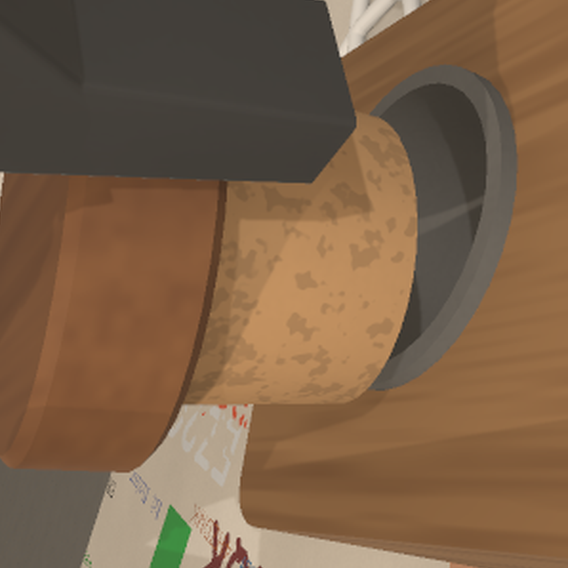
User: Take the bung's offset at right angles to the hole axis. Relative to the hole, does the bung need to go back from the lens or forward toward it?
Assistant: Back from the lens, 5 mm.
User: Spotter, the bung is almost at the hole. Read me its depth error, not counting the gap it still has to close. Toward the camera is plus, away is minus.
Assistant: +5 mm
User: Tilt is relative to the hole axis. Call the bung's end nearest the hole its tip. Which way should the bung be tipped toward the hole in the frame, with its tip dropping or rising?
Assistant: dropping
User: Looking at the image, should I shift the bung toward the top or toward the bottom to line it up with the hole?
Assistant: Shift it toward the top of the image.
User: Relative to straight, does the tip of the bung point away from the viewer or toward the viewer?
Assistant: toward
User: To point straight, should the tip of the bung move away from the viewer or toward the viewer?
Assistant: away
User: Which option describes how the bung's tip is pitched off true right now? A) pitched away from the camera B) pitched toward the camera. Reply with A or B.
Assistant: B
